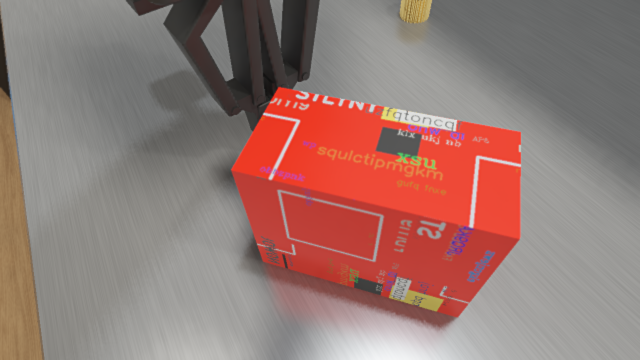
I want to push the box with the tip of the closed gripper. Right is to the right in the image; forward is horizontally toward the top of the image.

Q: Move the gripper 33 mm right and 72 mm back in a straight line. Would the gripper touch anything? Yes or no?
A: Yes
